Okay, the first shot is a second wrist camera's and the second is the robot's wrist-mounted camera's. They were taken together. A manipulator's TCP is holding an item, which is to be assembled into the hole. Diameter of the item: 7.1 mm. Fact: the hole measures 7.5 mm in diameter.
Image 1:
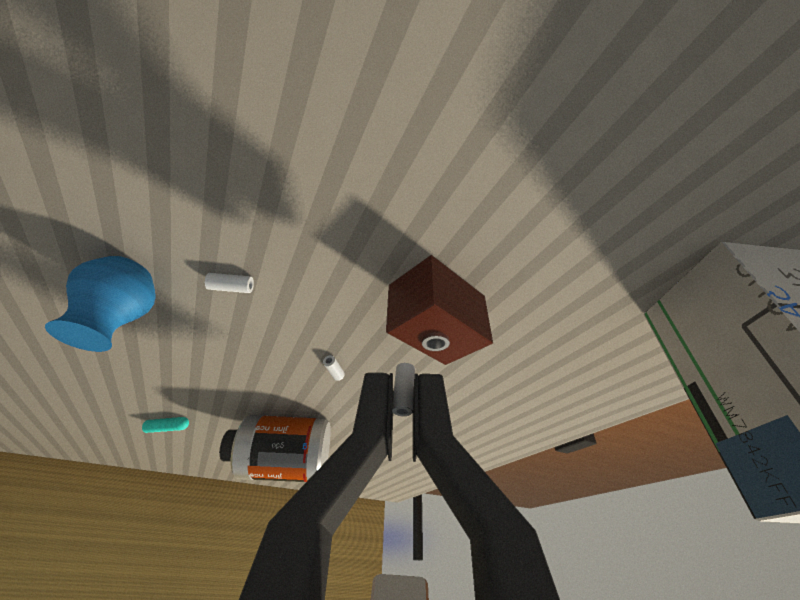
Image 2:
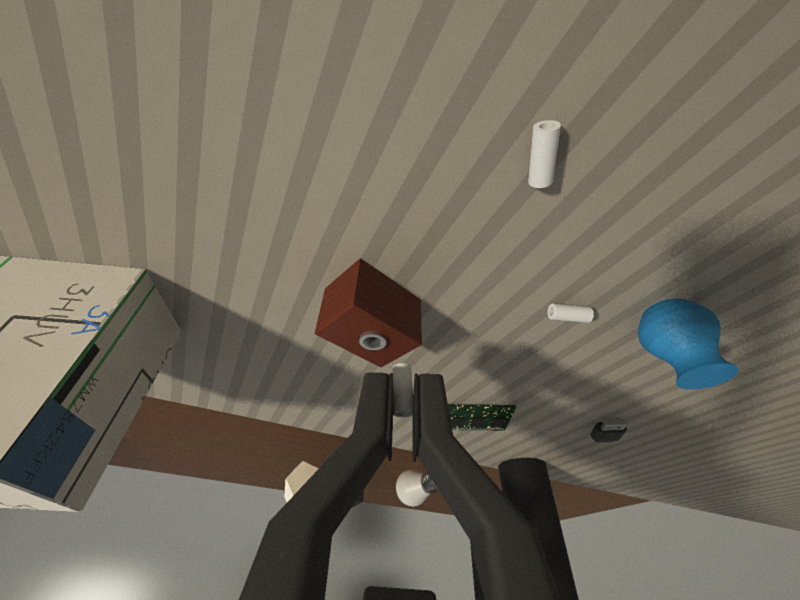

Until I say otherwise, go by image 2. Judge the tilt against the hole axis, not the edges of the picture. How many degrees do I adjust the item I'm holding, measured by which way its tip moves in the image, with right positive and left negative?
3°
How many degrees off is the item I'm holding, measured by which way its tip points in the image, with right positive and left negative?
-3°
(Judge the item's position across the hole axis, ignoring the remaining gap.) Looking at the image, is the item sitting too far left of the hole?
No
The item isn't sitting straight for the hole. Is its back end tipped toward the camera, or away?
Away
